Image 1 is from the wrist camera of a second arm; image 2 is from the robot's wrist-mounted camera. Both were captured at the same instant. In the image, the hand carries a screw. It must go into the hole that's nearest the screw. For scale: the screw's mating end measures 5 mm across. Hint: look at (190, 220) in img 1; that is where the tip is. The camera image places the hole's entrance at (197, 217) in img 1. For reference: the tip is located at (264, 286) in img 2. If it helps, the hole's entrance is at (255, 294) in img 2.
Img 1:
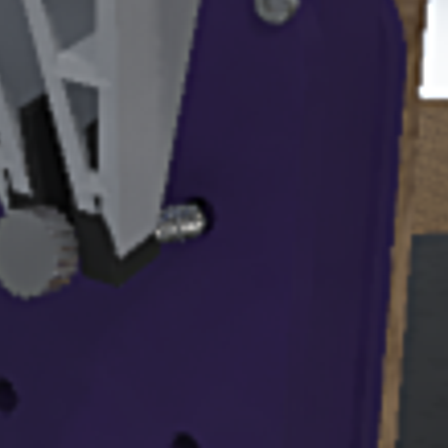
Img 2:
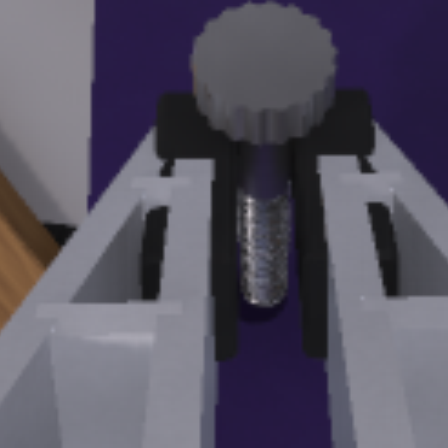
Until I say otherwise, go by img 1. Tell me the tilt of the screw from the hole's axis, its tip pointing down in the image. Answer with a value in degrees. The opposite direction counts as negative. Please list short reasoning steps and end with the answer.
Tip at (190, 220)
30 mm back along its center line: (60, 246)
If it were straight, that would be at (60, 254)
The difference has a component of 8.2 px up in the image
At about 7.28 px/mm, that's 8.2 / 7.28 = 1.1 mm
Its rear end leans asin(1.1 / 30) = 2° that way, so its tip points down in the image
Final answer: 2
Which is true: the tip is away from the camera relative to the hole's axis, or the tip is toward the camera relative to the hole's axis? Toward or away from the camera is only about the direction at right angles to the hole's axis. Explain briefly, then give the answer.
Img 1: tip at (190, 220), hole at (197, 217)
Img 2: tip at (264, 286), hole at (255, 294)
Let g be the gap along the axis, d the offset away from img 1's camera, and s the offset downward in img 1
s ≈ 0.3 mm
In img 1 it looks 1.1 mm out along the axis: 0.61 g + 0.79 d = 1.1
In img 2 it looks 1.0 mm across the axis (right is positive): 0.91 d - 0.42 s = 1.0
Solving: g = 0.2 mm, d = 1.2 mm
Final answer: Away
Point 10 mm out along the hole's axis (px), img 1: (156, 227)
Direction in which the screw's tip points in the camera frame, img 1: [0.55, -0.03, 0.83]
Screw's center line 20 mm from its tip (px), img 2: (264, 177)
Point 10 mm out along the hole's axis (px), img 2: (254, 239)
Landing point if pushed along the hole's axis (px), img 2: (264, 287)
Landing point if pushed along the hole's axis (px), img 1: (191, 220)
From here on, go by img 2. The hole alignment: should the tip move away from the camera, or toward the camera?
Toward
